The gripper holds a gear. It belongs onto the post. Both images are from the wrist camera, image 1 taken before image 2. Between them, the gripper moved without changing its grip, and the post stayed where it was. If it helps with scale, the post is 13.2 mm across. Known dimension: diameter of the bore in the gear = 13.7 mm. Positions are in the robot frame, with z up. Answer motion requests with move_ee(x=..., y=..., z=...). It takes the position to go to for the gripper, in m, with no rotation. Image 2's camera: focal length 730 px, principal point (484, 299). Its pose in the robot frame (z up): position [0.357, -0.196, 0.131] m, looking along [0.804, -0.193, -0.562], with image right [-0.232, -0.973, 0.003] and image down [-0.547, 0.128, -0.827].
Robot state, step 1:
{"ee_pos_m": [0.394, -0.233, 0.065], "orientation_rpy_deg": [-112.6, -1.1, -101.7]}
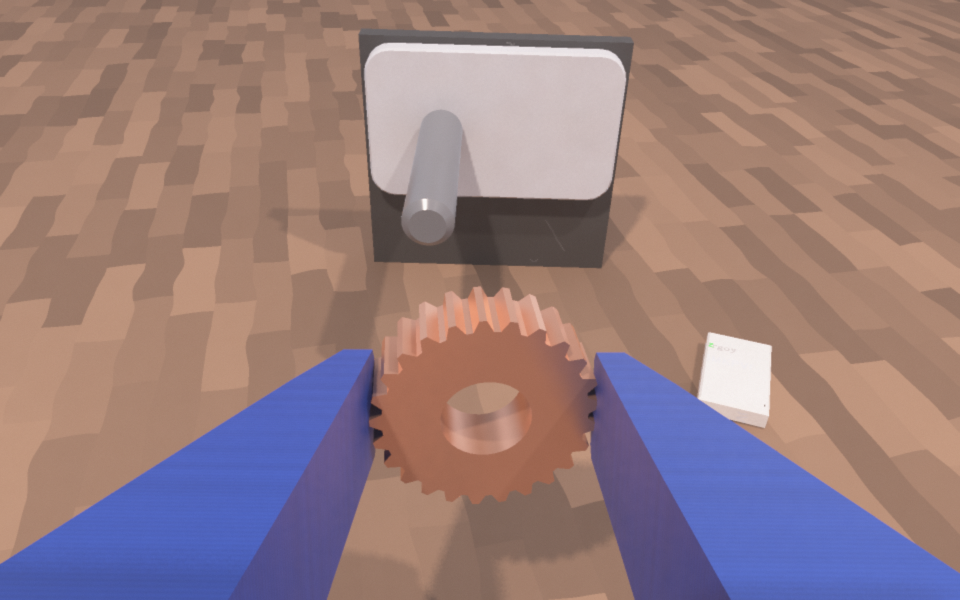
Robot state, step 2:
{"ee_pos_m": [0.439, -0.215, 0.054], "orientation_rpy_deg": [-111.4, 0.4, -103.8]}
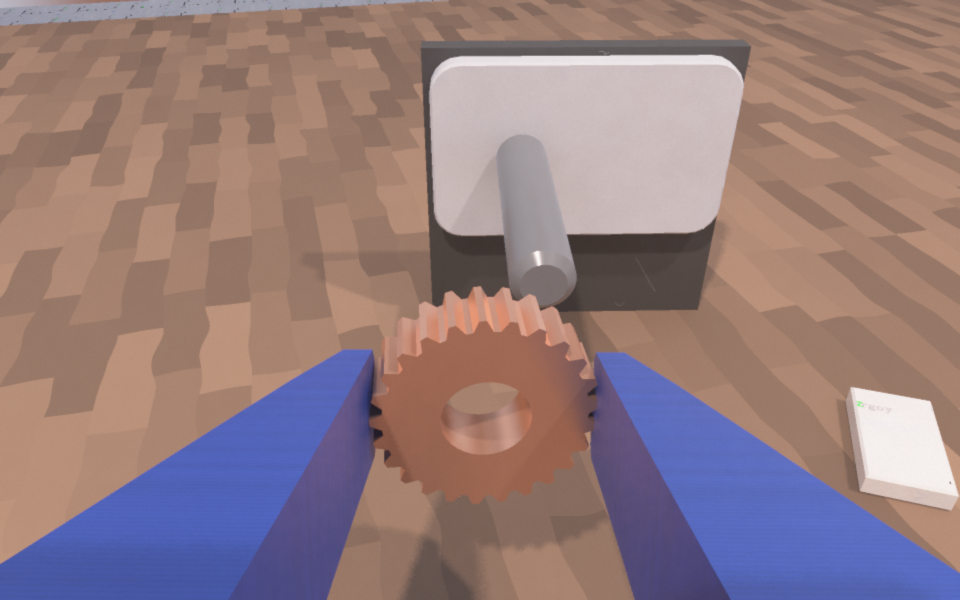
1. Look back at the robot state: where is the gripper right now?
[0.439, -0.215, 0.054]
